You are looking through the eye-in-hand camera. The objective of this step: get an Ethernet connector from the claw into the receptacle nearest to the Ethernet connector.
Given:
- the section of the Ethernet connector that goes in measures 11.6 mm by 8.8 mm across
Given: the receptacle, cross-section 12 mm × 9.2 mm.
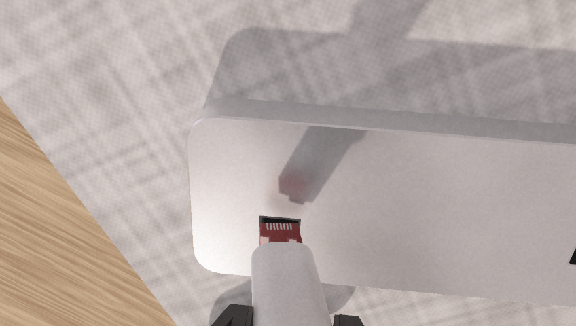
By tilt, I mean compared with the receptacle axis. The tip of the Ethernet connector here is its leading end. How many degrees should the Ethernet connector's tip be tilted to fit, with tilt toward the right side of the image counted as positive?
8.7°
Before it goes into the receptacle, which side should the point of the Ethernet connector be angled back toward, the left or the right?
It should be angled back toward the right.
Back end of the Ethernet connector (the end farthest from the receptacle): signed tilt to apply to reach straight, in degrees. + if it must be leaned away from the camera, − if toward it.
8.6°
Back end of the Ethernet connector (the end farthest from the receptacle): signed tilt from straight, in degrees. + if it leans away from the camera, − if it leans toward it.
-8.6°
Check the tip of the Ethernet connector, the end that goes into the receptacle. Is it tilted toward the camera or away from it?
Away from it
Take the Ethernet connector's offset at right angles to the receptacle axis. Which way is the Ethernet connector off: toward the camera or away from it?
Toward the camera, 4 mm.
